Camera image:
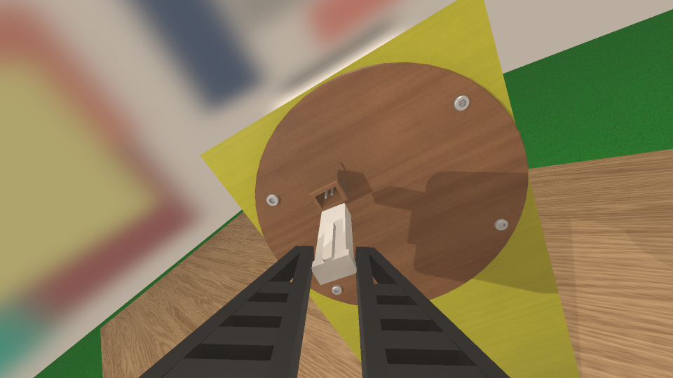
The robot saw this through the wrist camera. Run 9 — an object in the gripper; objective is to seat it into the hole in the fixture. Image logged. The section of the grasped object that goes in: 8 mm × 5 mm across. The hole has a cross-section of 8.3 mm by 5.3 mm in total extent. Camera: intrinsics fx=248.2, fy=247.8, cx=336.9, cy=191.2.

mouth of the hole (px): (328, 197)
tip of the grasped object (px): (336, 213)
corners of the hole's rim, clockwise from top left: (314, 196), (335, 186), (342, 198), (322, 208)
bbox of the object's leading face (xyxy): [321, 202, 350, 223]
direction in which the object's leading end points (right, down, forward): [0.02, -0.41, 0.91]
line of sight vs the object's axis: 29°
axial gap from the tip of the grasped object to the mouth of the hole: 0.94 cm
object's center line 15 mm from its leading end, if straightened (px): (335, 240)
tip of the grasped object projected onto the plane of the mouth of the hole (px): (336, 200)

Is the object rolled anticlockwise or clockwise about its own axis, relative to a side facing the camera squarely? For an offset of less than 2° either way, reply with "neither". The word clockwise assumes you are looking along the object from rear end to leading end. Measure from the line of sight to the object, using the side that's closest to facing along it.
anticlockwise

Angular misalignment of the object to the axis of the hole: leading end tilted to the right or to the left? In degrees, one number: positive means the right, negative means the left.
0

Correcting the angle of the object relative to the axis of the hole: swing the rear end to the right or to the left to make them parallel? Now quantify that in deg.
0°

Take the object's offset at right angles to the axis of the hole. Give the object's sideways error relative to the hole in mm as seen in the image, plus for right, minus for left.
+3.0 mm

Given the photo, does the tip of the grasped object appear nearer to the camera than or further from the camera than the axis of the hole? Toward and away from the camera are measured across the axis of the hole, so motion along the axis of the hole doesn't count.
further

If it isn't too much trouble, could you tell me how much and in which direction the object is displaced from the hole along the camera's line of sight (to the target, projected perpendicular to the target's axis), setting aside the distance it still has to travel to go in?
0.8 mm away from the camera

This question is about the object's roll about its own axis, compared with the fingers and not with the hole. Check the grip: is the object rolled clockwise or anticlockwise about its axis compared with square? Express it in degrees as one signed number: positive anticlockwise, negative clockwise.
25
